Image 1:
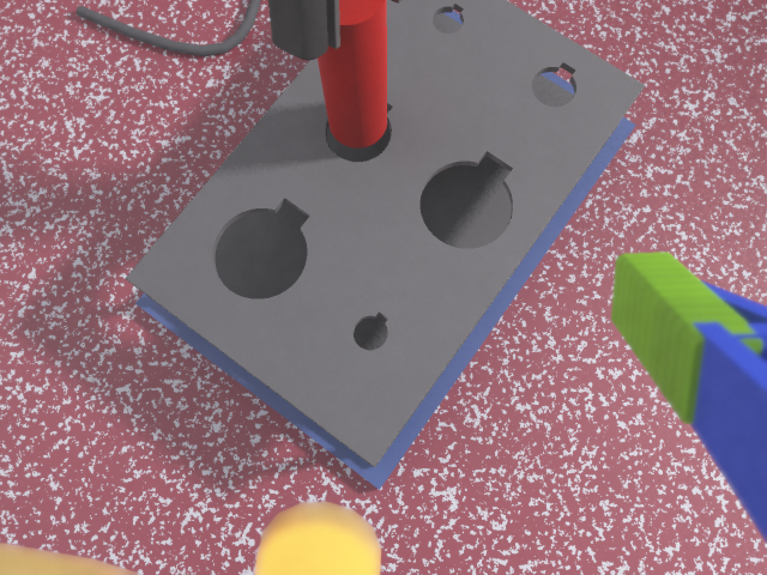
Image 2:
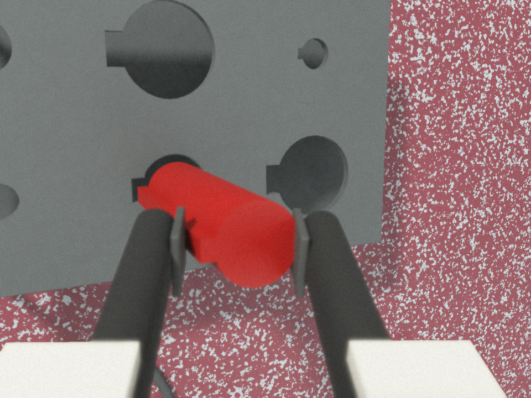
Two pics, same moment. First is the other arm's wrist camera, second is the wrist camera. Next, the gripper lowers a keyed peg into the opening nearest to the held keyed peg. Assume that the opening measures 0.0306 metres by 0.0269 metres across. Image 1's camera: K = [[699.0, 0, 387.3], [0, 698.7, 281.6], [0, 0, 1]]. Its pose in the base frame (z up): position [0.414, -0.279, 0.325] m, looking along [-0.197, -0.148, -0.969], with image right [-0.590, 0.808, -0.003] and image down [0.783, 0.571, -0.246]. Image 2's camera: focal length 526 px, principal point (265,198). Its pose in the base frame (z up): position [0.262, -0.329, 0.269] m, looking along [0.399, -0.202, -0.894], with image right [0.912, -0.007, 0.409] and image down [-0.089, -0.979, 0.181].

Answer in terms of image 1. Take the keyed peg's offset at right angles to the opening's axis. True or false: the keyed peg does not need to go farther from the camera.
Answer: True
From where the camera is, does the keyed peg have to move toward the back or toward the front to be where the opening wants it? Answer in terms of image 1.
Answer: front
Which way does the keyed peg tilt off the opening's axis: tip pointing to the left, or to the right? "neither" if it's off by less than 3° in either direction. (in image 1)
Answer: neither
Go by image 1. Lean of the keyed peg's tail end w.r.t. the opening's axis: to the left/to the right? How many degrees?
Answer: 0°
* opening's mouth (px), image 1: (358,131)
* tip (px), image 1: (358,121)
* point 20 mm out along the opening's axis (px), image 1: (355,107)
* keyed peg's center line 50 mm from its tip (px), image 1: (351,51)
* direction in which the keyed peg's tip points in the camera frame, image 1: [0.00, 0.25, 0.97]
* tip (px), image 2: (177,191)
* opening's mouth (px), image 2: (175,187)
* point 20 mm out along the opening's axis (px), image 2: (188,196)
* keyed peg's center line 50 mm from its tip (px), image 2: (218,218)
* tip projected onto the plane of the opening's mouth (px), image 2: (173,188)
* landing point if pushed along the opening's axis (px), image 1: (358,129)
